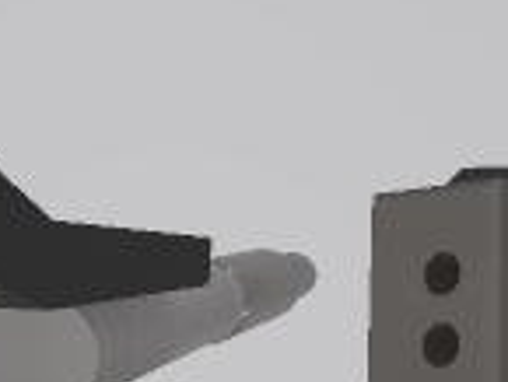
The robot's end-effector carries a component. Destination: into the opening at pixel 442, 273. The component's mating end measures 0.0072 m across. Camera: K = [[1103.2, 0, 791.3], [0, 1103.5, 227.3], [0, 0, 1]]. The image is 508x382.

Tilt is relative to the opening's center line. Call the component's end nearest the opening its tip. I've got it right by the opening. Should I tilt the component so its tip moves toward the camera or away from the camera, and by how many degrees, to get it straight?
Tip toward the camera, 33°

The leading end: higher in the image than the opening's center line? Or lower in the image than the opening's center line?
Lower

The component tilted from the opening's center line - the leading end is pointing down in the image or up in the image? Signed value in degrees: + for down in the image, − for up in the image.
-6

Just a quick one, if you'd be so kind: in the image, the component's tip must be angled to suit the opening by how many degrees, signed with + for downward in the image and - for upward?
+6°

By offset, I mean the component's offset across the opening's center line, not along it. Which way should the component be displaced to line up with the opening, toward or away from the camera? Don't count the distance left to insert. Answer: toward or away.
toward

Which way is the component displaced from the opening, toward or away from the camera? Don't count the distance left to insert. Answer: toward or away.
away
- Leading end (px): (292, 275)
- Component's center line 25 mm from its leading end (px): (247, 289)
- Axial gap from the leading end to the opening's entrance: 31 mm
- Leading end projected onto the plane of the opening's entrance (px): (422, 293)
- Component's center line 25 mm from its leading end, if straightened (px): (151, 255)
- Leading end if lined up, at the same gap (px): (314, 252)
